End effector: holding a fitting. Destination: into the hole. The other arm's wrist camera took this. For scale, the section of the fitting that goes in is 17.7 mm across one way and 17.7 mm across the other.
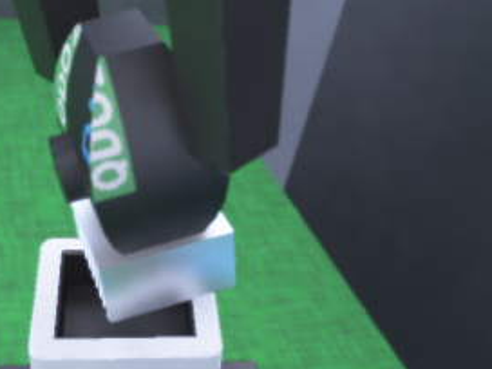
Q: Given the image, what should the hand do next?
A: Tilt the fitting's back end 7 degrees to the right, pivoting on its tip. Twist it 15 degrees clockwise, as seen from its back end. Shift the fitting 4.3 mm to the left and 2.2 mm nearer to the camera. Then guide it straight in.
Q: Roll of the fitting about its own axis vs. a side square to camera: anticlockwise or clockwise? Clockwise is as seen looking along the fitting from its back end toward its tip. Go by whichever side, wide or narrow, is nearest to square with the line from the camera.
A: anticlockwise
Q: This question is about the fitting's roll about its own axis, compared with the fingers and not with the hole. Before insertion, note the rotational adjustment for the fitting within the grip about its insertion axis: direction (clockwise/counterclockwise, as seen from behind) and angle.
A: Counterclockwise, 23°
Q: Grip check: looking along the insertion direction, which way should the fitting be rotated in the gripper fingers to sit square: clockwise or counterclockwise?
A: Counterclockwise
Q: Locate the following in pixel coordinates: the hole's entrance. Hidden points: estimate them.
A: (124, 290)
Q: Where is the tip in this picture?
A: (154, 266)
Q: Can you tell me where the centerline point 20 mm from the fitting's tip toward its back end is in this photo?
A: (136, 148)
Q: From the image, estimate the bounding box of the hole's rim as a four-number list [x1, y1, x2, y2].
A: [57, 249, 193, 336]
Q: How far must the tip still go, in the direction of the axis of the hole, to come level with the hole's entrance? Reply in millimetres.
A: 2.7 mm
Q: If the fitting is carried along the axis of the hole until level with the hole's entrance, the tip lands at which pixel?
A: (154, 280)
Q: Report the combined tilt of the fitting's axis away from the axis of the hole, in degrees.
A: 7
